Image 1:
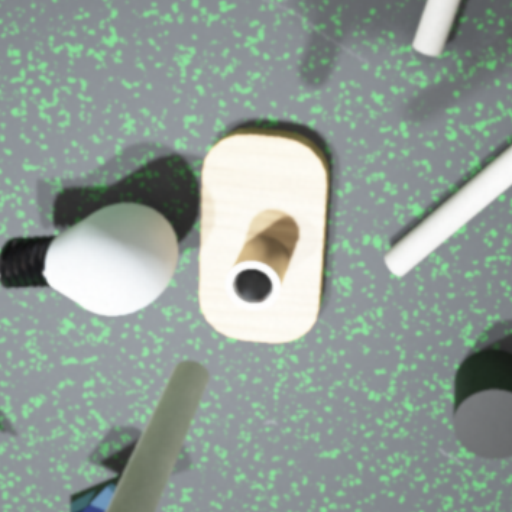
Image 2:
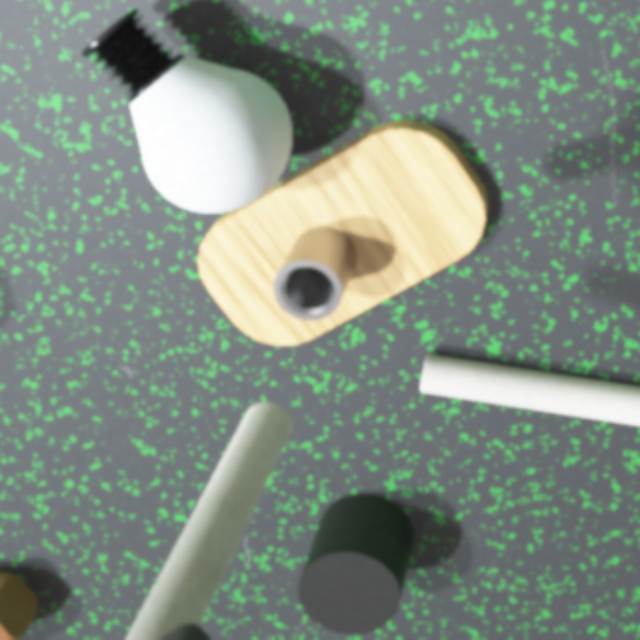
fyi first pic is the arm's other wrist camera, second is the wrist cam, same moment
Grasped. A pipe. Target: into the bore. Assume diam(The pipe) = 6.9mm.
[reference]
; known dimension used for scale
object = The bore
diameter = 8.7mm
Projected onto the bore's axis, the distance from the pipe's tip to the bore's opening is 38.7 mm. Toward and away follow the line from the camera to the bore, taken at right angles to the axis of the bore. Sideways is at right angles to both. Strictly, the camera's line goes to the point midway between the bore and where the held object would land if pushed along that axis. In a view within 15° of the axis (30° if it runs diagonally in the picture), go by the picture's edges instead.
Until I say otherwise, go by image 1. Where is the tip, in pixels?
[190, 375]
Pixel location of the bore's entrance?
[252, 286]
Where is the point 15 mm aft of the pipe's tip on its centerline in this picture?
[159, 445]
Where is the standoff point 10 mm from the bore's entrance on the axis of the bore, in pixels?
[240, 313]
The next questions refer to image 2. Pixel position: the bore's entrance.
[307, 290]
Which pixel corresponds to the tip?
[269, 422]
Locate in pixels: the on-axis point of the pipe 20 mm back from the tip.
[207, 544]
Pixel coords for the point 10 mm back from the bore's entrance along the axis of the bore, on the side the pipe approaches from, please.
[290, 325]
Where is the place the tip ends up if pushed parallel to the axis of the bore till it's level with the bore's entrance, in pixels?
[339, 265]
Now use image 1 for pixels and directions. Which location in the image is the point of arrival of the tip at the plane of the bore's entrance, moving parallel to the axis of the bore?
[248, 255]
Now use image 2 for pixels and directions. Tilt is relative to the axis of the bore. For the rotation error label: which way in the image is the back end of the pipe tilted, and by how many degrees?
Left, 2°
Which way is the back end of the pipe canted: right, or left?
It's canted left.
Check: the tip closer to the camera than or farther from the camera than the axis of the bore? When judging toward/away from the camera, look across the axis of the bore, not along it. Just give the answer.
closer
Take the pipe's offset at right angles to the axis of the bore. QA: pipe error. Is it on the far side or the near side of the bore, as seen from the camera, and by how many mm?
Near side, 7 mm
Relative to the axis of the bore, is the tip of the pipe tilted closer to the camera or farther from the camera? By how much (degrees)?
3° closer
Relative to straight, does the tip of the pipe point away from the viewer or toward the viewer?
toward
